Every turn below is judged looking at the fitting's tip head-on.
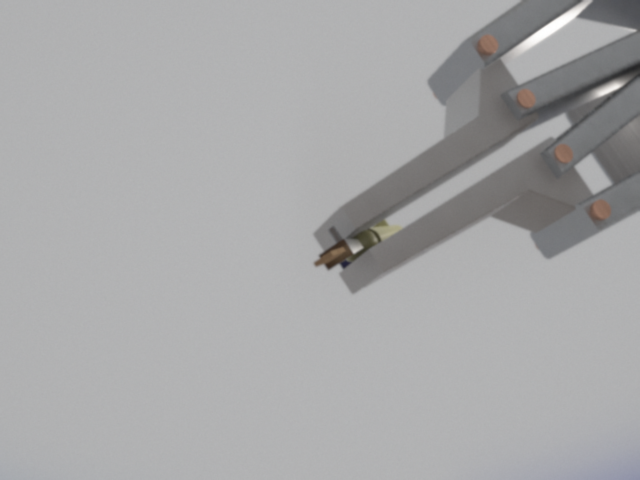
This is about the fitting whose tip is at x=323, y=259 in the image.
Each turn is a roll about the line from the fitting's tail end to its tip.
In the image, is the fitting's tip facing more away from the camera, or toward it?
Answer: toward
